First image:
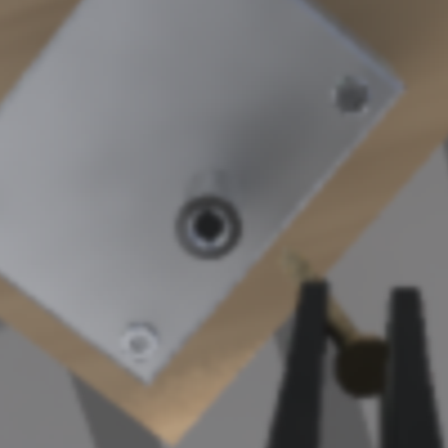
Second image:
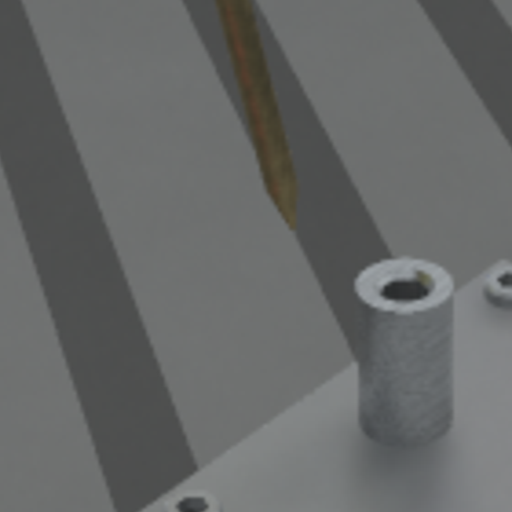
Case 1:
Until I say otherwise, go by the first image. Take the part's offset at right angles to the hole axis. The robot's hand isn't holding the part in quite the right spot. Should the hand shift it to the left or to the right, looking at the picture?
It should shift it to the left.
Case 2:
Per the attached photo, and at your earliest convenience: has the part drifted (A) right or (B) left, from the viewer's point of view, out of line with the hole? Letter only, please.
A
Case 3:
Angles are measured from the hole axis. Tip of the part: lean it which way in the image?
Right
